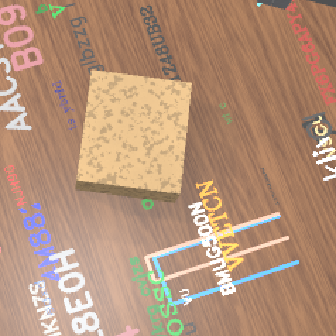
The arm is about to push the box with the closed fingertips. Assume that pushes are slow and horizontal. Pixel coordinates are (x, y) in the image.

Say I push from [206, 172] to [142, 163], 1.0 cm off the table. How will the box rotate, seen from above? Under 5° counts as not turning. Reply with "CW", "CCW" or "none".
CW
